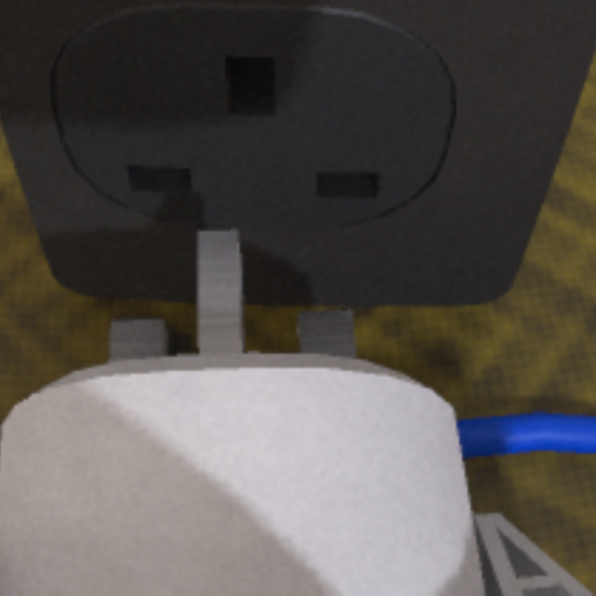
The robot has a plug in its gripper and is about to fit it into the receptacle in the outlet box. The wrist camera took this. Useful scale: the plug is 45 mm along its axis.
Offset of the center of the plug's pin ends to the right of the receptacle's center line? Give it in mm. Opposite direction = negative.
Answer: -1.8
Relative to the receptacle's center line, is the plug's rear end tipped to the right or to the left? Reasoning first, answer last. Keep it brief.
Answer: Leading end at (225, 282)
30 mm back along its center line: (235, 541)
If it were straight, that would be at (210, 541)
The difference has a component of 25.3 px to the right
At about 10.61 px/mm, that's 25.3 / 10.61 = 2.4 mm
Its rear end leans asin(2.4 / 30) = 5° that way, so its leading end points to the left
Final answer: Right
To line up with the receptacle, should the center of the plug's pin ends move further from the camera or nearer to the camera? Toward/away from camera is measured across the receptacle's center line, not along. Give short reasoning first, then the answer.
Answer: Leading end at (225, 282), receptacle at (252, 132)
Gap along the axis ≈ 12.1 mm
Pushed straight in, it lands at (231, 195)
Its miss has a component of 64.2 px further from the camera
Scale that way ≈ 5.23 px/mm
Offset = 64.2 / 5.23 = 12.3 mm
Final answer: Nearer
